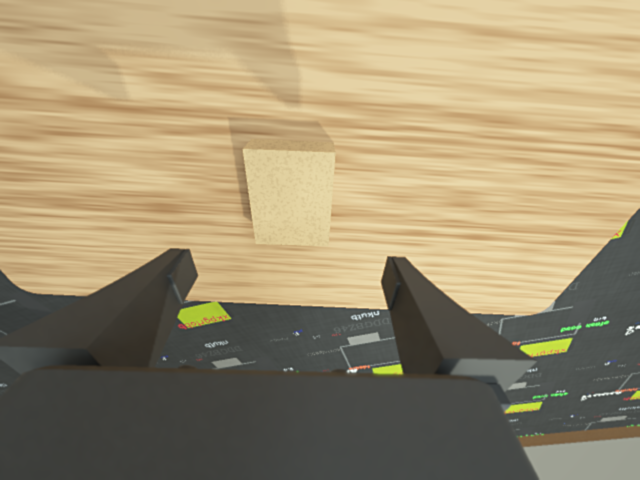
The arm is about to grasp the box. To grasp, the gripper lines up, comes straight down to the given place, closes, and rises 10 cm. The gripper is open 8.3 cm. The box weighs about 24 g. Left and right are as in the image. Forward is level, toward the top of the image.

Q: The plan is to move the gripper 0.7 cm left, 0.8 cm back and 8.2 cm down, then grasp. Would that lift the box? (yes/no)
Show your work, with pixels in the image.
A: Open fingertips: (234, 195) and (349, 200)
Their height above the table: 1.5 cm
Way in: clear.
The fingers overlap it by 0.8 cm from their tips.
Width at the pads: 5.6 cm
Once gripped, the pads press on it head-on.
Weight: about 24 g
Center of mass: (292, 196), 0.0 cm horizontally from the middle of where it's gripped
The pads can hold that.
Answer: yes
